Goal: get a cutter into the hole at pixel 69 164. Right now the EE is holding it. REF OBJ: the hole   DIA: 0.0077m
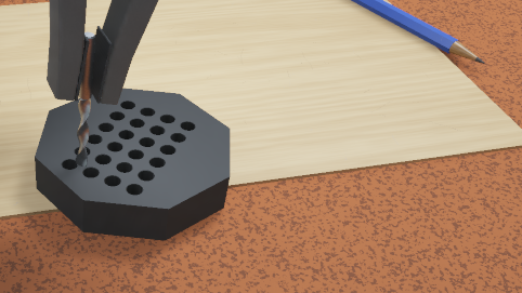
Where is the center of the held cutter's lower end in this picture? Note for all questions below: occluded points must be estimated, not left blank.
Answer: (81, 164)
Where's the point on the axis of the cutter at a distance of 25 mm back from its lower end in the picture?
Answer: (83, 119)
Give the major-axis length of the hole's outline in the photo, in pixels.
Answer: 16
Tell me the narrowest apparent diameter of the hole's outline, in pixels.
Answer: 10
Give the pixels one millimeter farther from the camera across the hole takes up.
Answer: 1.3
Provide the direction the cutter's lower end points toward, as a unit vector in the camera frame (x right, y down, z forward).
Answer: [-0.09, 0.74, 0.67]
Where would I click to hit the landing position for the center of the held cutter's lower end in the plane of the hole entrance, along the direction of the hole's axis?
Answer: (81, 164)
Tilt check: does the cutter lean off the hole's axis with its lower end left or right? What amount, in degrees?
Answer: 2.7° left
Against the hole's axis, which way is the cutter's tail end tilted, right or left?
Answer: Right
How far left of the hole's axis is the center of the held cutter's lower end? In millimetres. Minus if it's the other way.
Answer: -5.5
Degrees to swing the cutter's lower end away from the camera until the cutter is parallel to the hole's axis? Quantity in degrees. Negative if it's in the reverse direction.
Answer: 3.4
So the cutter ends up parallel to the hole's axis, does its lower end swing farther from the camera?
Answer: Yes
